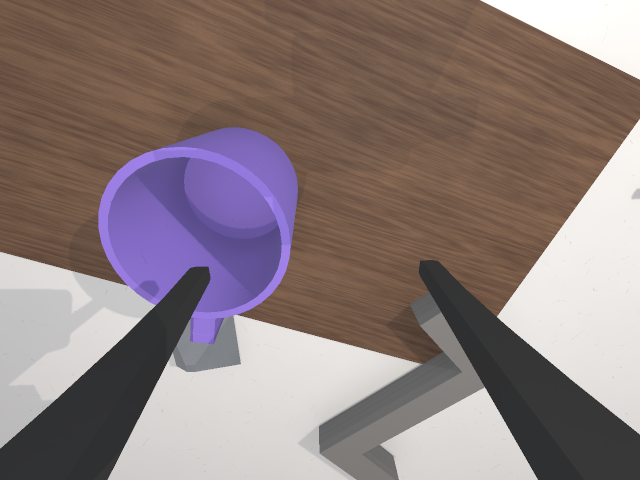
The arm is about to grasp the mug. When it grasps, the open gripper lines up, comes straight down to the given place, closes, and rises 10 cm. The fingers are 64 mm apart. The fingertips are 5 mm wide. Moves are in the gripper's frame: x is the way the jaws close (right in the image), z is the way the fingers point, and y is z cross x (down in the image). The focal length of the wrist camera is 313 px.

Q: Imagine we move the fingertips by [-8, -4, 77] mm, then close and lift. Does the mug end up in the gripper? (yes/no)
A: yes

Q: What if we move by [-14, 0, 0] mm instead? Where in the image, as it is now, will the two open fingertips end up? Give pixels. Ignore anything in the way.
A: [164, 273] and [374, 267]

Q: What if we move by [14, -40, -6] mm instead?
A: [234, 132] and [503, 127]

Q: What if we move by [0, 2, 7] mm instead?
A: [216, 266] and [412, 261]

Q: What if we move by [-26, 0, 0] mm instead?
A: [122, 274] and [334, 268]

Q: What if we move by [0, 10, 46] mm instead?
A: [243, 240] and [384, 236]

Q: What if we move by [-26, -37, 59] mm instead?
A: [174, 128] and [324, 125]

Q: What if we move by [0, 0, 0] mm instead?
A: [209, 272] and [418, 266]

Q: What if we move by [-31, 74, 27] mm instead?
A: [185, 381] and [319, 376]
